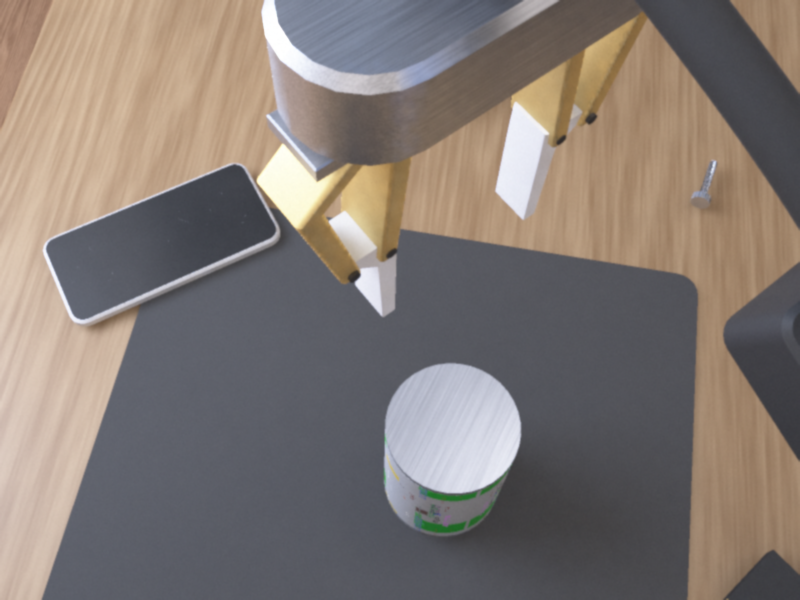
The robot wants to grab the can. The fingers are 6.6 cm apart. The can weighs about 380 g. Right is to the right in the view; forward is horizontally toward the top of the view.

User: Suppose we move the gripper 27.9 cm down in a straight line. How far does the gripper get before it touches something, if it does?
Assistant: About 16.0 cm
